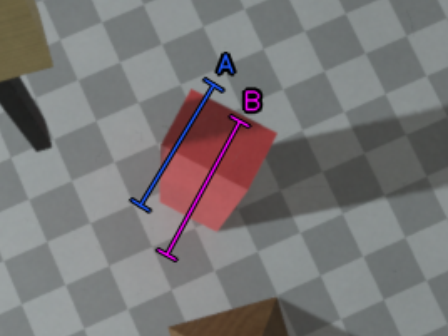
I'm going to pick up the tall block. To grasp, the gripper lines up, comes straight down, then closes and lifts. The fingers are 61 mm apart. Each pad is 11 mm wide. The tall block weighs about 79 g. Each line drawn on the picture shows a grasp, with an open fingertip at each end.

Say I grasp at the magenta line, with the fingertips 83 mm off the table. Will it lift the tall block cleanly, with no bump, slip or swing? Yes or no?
Yes
